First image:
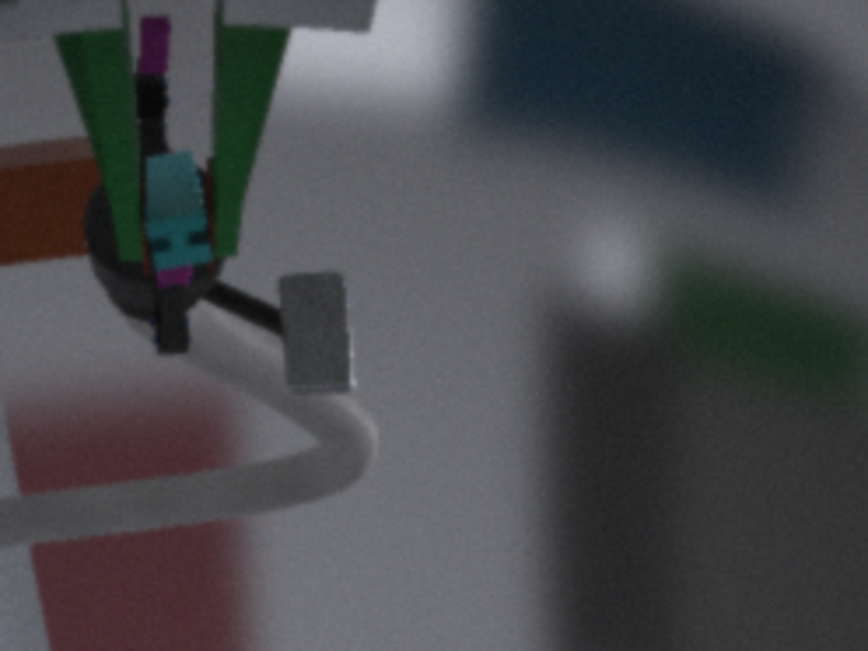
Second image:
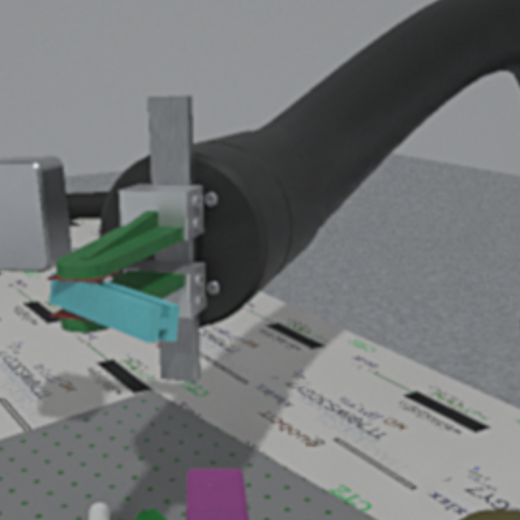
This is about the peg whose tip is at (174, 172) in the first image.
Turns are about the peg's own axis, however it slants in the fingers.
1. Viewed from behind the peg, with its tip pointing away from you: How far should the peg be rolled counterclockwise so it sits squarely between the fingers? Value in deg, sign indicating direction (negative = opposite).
-10.4
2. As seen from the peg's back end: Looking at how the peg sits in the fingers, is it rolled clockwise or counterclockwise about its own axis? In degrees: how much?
10.4° counterclockwise
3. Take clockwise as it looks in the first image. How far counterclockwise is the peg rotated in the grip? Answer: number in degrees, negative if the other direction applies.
+10.4
